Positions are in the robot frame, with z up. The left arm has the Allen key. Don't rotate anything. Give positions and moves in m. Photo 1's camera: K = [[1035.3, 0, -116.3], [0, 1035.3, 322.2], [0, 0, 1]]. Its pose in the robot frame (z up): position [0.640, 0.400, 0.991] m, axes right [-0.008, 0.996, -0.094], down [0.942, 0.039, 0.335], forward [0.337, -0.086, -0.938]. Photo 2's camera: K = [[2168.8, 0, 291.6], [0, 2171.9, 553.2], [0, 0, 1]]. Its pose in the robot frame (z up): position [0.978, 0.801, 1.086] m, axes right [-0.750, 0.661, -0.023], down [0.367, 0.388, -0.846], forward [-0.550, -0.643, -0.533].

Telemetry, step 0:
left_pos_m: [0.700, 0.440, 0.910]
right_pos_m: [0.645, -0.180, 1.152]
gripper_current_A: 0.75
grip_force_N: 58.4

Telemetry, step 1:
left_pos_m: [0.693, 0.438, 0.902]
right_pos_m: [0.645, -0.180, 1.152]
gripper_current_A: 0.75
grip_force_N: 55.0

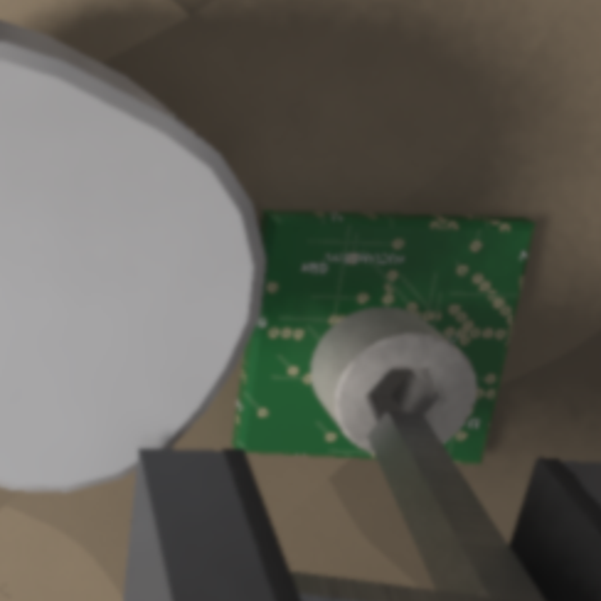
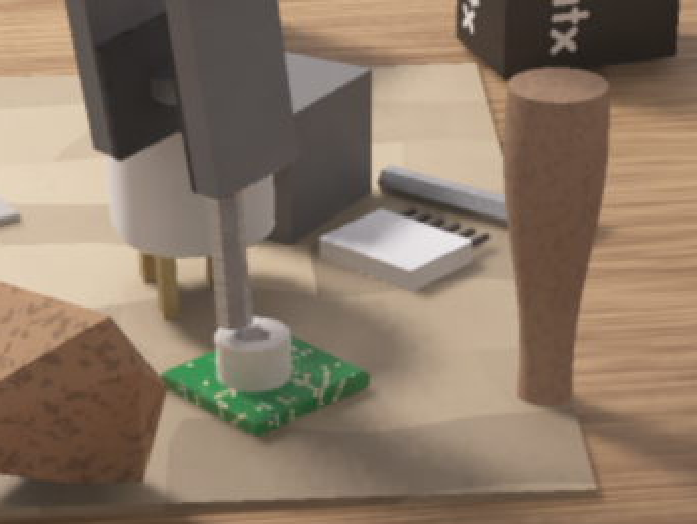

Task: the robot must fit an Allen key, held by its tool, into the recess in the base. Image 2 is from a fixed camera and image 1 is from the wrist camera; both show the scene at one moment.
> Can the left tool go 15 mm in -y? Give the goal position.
[0.693, 0.423, 0.902]
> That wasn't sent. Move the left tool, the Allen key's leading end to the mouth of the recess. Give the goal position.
[0.689, 0.439, 0.899]
